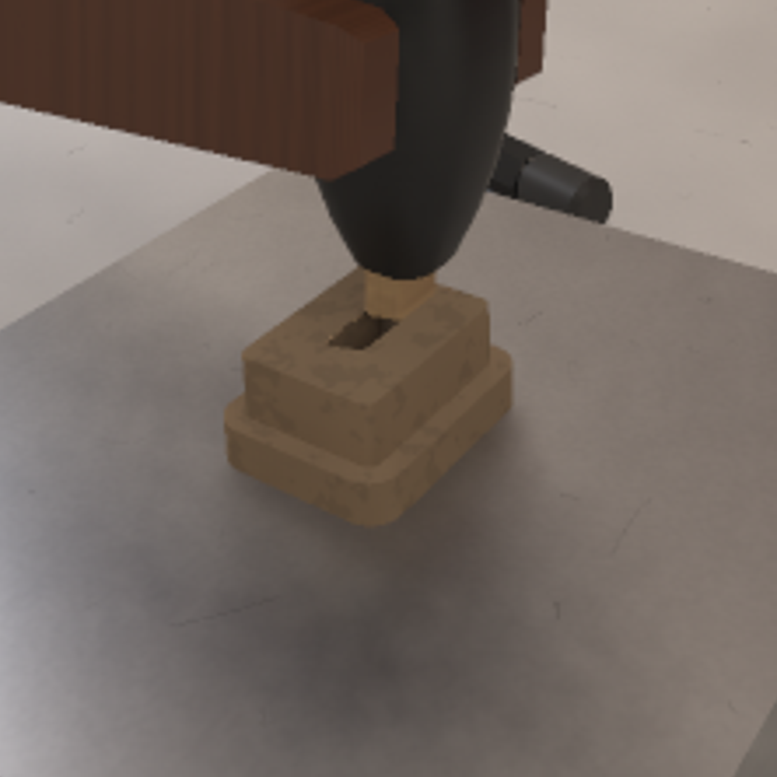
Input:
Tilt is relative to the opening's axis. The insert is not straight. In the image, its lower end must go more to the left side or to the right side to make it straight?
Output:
right

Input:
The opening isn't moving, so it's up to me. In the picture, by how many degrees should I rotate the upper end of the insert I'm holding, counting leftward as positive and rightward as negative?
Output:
2.3°

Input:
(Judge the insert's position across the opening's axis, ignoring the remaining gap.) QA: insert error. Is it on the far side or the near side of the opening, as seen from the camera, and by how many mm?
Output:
Far side, 3.7 mm

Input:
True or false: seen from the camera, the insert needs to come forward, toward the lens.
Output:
True

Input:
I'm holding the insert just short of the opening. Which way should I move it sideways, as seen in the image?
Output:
Left.

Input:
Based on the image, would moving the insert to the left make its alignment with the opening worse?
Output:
No
